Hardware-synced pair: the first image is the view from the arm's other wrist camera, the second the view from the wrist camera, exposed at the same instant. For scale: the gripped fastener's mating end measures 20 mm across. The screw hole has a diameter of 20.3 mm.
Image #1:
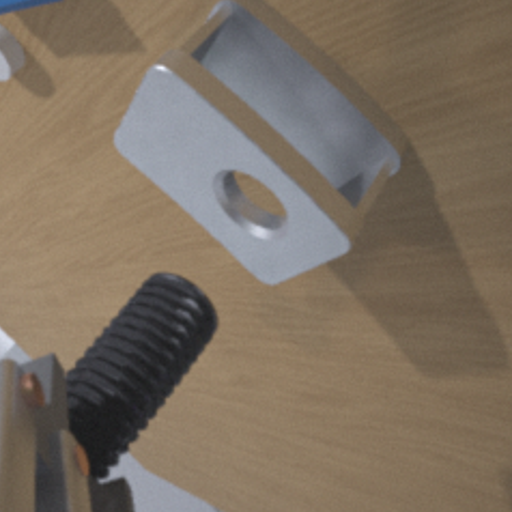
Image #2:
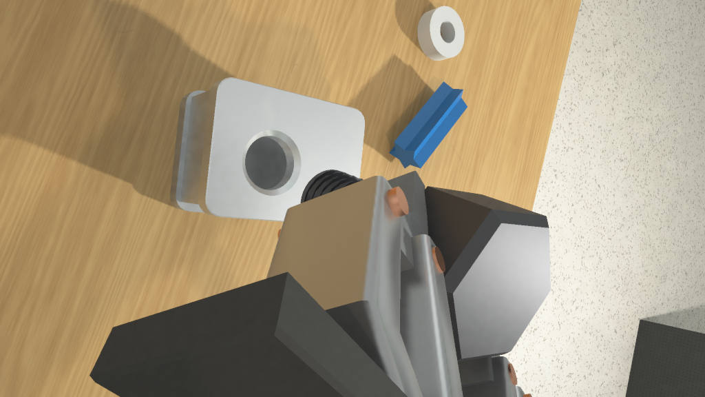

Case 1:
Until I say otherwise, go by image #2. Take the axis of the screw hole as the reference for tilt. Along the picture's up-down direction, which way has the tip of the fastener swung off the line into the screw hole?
Upward
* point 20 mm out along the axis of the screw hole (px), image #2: (300, 161)
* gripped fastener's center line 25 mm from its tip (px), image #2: (376, 225)

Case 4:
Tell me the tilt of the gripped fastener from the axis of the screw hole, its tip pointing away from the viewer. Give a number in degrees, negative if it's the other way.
1

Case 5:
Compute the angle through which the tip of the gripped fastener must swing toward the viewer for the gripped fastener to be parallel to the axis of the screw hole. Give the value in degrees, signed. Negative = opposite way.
1
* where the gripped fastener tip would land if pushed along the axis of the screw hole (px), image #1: (272, 191)
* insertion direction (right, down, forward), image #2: [-0.59, -0.03, 0.81]
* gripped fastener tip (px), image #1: (182, 304)

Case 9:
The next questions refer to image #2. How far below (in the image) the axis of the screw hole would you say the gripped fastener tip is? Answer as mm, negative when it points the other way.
12.1
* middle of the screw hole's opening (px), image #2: (272, 162)
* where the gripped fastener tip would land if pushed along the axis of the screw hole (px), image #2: (268, 195)
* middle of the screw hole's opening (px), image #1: (250, 205)
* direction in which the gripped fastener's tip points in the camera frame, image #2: [-0.56, -0.26, 0.79]

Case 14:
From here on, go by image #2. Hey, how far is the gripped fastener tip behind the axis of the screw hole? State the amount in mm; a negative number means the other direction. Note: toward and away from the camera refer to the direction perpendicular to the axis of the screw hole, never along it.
-1.6

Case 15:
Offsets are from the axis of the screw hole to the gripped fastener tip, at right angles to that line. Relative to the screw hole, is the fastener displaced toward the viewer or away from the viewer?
Toward the viewer
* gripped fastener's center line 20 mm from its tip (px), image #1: (132, 367)
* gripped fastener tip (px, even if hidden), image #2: (327, 200)
